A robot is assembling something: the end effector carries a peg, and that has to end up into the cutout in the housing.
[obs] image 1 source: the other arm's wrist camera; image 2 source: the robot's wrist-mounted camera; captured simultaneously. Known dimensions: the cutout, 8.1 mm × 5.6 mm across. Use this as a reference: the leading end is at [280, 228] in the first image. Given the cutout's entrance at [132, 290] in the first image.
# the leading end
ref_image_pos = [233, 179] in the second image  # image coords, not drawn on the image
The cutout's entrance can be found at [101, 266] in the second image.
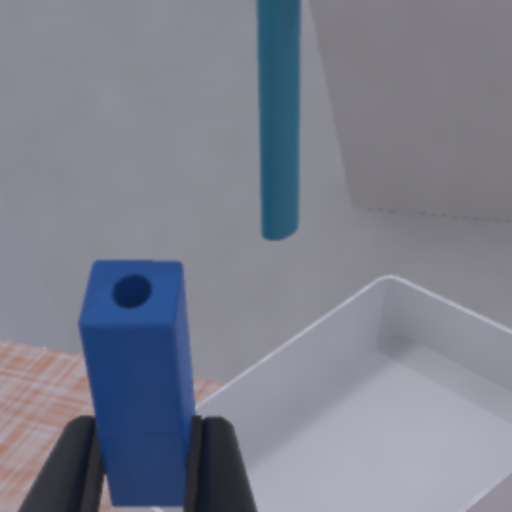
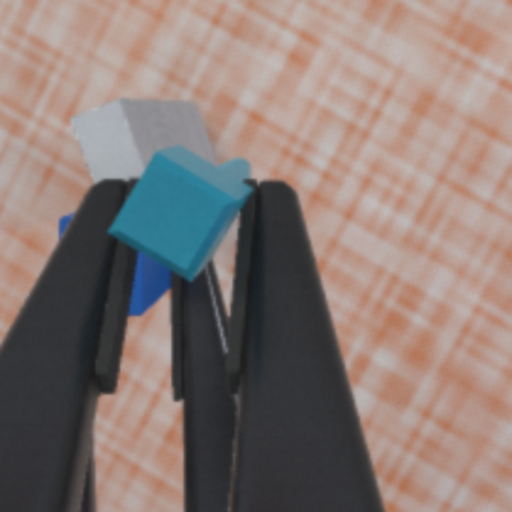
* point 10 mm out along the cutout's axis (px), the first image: [124, 230]
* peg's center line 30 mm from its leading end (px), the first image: [279, 31]
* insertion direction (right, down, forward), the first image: [-0.01, 0.70, 0.71]
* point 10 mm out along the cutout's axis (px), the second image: [88, 275]
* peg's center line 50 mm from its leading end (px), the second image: [188, 207]
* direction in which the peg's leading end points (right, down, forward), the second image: [-0.04, -0.12, 0.99]
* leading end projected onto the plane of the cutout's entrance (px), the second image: [234, 179]
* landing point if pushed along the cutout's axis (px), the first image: [280, 236]
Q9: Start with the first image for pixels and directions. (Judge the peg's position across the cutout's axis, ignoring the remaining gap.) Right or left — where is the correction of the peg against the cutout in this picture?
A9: Left
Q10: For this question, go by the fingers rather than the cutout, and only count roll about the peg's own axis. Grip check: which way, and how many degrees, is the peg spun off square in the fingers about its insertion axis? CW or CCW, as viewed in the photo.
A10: CW 31°
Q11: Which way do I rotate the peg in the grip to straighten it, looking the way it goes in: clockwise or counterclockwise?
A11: counterclockwise
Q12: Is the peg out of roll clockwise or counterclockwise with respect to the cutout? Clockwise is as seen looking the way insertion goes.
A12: clockwise
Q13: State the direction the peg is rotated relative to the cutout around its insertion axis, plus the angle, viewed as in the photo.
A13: clockwise, 31°
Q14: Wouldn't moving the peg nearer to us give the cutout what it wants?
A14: Yes
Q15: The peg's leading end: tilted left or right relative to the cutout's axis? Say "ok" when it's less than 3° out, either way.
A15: ok
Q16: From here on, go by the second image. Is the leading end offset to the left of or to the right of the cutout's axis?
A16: right
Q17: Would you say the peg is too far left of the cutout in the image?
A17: No
